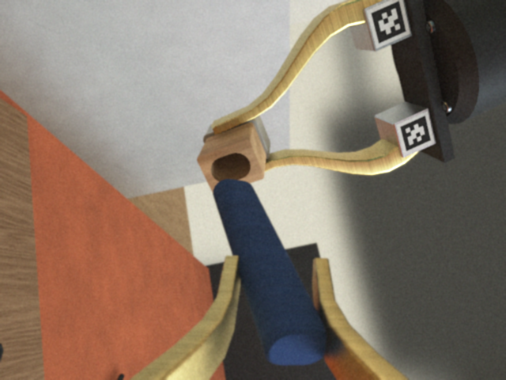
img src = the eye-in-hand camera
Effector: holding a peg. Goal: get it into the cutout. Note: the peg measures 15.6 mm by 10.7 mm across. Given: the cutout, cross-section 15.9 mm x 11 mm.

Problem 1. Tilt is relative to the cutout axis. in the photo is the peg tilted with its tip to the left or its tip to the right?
left
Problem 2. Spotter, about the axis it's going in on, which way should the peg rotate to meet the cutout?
Counterclockwise
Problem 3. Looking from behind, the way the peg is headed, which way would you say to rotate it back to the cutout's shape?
Counterclockwise.
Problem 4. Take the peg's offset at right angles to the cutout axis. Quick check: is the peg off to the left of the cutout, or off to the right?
It's off to the right.
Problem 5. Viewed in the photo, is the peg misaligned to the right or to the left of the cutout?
Right
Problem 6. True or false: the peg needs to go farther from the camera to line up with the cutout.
False
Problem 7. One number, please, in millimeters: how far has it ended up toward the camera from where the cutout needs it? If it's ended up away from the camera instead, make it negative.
-4.1 mm
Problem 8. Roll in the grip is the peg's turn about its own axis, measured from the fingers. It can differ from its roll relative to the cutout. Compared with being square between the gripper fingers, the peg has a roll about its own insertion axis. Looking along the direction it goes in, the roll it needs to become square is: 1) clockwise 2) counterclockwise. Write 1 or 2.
2
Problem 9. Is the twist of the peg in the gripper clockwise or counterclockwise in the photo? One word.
clockwise
